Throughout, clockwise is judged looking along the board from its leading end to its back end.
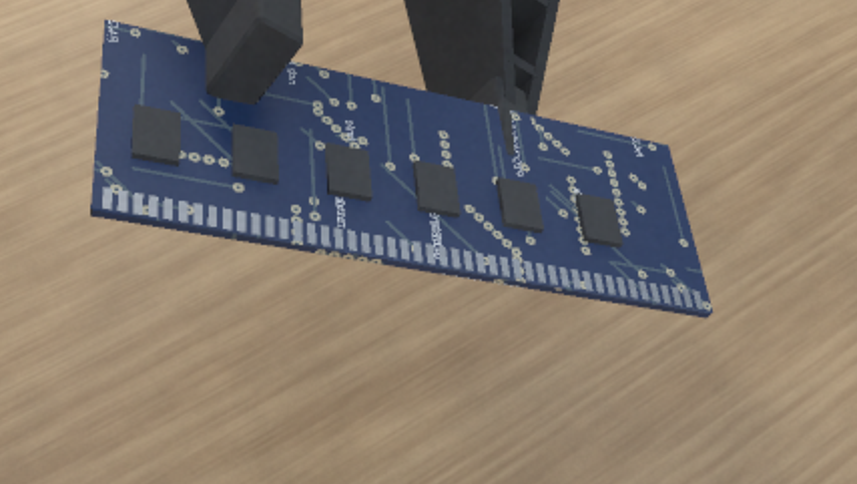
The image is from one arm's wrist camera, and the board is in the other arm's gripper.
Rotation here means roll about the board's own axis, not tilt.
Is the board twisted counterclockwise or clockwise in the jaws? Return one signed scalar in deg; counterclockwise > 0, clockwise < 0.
18

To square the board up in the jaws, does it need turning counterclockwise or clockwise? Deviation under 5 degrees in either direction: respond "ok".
clockwise
